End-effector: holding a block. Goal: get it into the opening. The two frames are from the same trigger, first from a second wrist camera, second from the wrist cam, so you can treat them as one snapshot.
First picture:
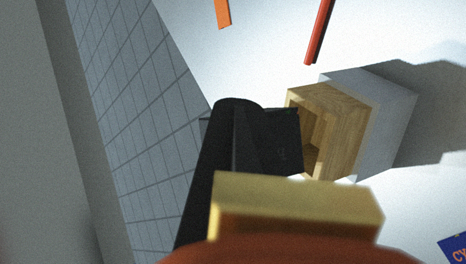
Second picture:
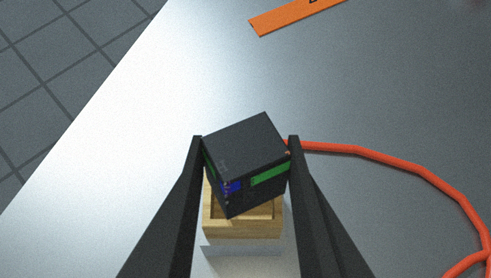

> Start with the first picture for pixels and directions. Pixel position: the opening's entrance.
[301, 138]

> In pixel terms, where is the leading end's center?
[286, 138]

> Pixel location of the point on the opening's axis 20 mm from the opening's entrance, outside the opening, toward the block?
[264, 148]

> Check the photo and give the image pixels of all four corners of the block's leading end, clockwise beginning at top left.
[270, 108], [298, 108], [304, 170], [276, 164]

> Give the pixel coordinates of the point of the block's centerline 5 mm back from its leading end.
[276, 140]

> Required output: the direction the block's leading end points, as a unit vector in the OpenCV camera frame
[0.86, -0.16, 0.48]

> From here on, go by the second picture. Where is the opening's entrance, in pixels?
[242, 194]

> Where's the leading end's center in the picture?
[245, 186]

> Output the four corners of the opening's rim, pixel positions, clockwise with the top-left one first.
[211, 170], [273, 170], [274, 219], [209, 219]

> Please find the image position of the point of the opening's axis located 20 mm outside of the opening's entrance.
[242, 177]

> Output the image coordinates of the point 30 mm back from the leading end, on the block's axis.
[245, 151]

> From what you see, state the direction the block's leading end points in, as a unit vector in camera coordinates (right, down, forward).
[0.00, 0.51, 0.86]

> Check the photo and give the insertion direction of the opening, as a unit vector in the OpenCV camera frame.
[0.00, 0.44, 0.90]

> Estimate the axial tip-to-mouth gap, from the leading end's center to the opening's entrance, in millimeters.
7.7 mm

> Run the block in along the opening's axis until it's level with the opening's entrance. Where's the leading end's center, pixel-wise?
[245, 192]

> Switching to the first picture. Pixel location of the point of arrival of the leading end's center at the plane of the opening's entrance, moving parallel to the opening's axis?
[300, 134]

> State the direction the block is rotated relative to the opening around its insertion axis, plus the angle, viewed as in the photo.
counterclockwise, 26°

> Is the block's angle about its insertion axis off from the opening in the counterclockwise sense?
Yes.

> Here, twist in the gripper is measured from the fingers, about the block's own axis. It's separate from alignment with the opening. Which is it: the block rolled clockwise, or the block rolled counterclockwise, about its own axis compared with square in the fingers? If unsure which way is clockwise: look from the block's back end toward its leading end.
counterclockwise

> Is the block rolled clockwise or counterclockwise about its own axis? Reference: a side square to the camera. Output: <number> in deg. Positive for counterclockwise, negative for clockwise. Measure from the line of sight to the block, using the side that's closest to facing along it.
-11

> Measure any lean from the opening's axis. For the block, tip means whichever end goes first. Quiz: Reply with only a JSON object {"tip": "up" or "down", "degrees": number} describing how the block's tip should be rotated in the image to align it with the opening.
{"tip": "up", "degrees": 3}

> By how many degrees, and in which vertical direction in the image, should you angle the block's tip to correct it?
3° up

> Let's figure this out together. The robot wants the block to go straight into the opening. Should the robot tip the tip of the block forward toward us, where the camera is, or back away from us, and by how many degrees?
Back away from us, 4 degrees.

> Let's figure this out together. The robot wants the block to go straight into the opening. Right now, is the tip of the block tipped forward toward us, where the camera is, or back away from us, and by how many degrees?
Forward toward us, 4 degrees.
